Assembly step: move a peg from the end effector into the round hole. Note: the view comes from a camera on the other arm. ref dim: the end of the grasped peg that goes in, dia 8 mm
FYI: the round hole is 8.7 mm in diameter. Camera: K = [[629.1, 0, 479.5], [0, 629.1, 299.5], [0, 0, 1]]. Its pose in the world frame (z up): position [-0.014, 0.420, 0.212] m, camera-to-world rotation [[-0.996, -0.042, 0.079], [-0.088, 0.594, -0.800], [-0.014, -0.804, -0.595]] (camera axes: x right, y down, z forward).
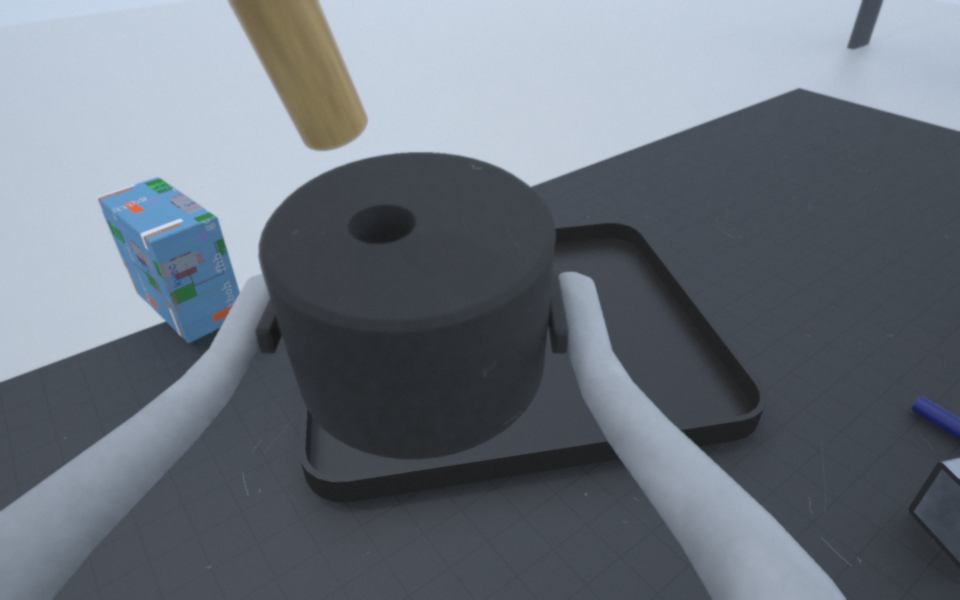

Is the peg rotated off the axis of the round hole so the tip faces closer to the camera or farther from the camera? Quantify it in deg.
Farther, 7°

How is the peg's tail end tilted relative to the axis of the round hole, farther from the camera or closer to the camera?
Closer

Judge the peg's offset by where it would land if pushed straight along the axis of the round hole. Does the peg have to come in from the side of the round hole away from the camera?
Yes

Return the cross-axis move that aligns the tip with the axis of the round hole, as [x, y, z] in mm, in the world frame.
[-4.1, 0.4, -0.1]

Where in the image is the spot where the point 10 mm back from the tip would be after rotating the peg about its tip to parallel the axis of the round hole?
x=319, y=40

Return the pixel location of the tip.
x=335, y=128

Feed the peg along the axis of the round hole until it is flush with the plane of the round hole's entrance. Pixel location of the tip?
x=351, y=220

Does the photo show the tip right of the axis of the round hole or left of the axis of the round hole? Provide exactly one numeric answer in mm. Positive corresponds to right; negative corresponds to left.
-4

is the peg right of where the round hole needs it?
no

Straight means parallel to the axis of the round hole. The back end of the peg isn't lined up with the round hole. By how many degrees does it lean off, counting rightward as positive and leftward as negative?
-13°

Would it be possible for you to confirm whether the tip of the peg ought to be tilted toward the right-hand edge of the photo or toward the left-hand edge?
It ought to be tilted toward the left-hand edge.

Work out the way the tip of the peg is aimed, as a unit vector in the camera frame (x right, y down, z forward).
[0.21, 0.60, 0.77]

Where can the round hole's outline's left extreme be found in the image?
x=348, y=228

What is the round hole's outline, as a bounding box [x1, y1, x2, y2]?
[348, 204, 415, 244]

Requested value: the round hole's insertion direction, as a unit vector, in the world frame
[0.01, -0.10, -0.99]

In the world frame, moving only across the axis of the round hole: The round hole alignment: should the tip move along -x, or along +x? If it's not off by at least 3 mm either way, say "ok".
-x
